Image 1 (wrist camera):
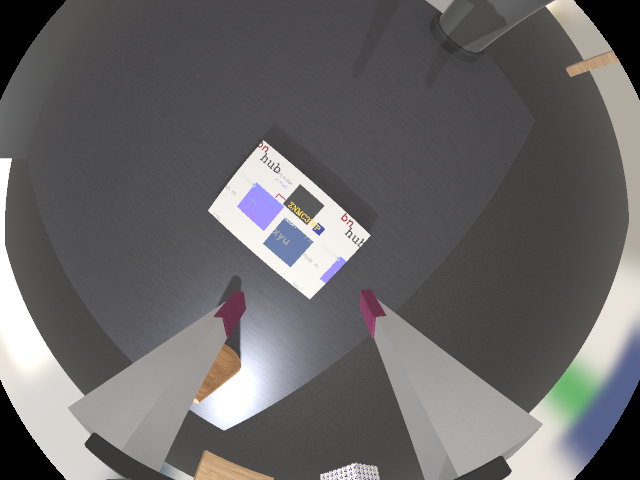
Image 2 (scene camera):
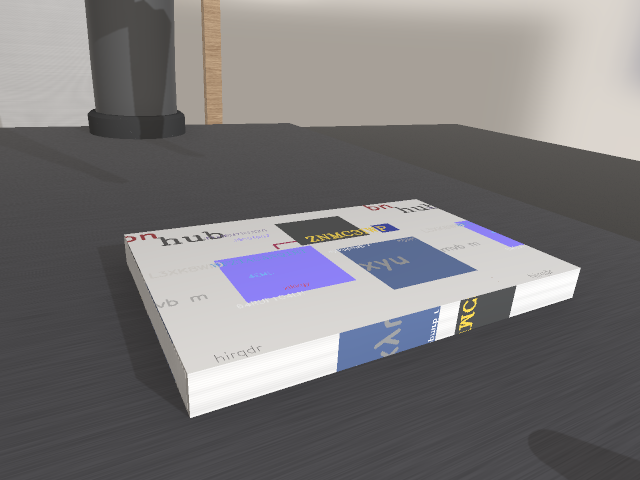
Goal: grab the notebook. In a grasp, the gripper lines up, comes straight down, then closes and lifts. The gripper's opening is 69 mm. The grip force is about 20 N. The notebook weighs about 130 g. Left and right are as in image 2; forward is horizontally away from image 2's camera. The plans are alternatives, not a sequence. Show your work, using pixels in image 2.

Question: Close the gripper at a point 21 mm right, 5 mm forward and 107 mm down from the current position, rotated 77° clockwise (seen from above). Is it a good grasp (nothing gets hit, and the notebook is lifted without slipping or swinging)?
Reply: Open fingertips: (413, 260) and (582, 274)
Their height above the table: 3 mm
Way in: a finger hits the notebook at (412, 235).
Answer: No

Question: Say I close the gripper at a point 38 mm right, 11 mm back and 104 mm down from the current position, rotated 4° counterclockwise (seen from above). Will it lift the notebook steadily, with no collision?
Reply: Open fingertips: (581, 327) and (538, 247)
Their height above the table: 6 mm
Way in: clear.
The fingers overlap it by 7 mm from their tips.
They meet a corner or a slope.
That's too steep for friction to hold.
Answer: No.
